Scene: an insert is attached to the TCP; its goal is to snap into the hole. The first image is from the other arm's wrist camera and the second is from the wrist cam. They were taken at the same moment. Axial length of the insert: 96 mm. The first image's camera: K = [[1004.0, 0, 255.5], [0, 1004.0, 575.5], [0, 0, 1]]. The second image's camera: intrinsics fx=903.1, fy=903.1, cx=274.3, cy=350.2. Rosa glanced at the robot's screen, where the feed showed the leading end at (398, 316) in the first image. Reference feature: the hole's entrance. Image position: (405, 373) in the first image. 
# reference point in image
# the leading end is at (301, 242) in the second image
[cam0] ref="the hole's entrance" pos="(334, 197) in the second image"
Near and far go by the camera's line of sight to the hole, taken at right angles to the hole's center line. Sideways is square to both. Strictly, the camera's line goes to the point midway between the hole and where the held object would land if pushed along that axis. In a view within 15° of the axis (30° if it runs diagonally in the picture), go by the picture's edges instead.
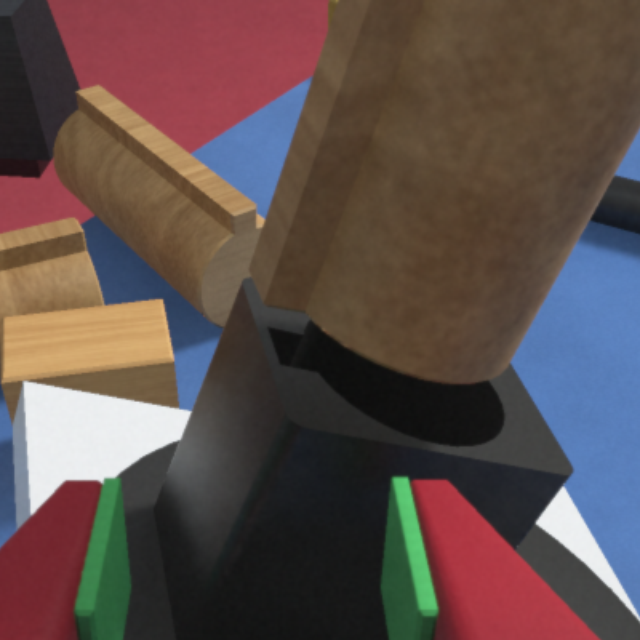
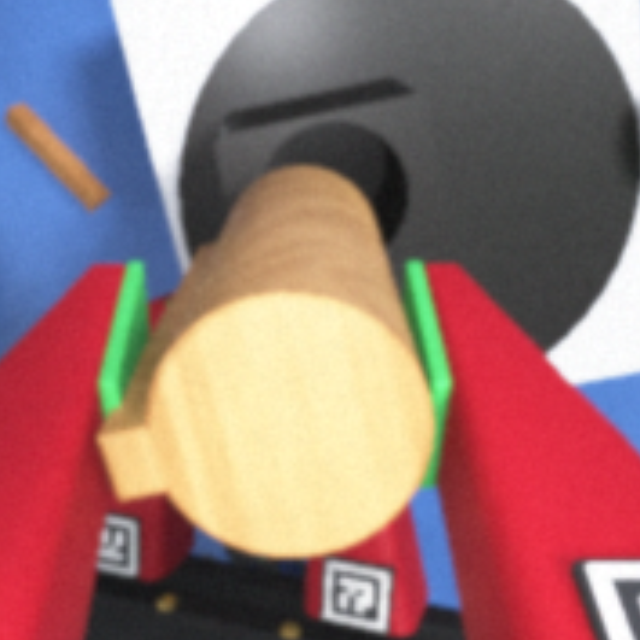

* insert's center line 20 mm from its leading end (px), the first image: (464, 173)
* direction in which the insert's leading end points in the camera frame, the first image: [-0.30, 0.70, 0.64]
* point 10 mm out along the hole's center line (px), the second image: (337, 207)
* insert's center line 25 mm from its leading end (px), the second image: (299, 271)
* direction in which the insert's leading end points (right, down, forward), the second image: [0.04, -0.33, 0.94]
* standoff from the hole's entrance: 11.4 mm
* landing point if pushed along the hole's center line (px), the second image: (300, 229)
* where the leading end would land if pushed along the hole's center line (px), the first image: (363, 385)

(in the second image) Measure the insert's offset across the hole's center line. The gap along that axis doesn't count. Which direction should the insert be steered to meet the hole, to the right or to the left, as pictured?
It should be steered to the right.

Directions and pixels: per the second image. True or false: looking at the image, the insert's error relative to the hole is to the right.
False

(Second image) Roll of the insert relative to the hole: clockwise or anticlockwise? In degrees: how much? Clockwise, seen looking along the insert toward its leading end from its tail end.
anticlockwise, 2°

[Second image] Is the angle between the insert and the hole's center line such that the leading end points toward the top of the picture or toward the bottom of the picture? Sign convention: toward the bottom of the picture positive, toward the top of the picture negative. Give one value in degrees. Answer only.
1

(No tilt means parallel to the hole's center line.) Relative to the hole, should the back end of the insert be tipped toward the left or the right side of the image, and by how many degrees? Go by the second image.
Toward the right side, 3 degrees

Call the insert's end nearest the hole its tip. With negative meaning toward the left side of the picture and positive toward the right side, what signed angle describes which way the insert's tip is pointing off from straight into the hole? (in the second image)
+3°

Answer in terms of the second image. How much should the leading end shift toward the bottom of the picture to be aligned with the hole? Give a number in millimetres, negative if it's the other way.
-7.1

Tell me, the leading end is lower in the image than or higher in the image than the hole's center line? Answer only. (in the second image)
lower

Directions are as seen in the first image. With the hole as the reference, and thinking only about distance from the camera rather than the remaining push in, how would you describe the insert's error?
Closer to the camera than the target

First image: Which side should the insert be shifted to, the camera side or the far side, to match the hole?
The far side, 9.1 mm.
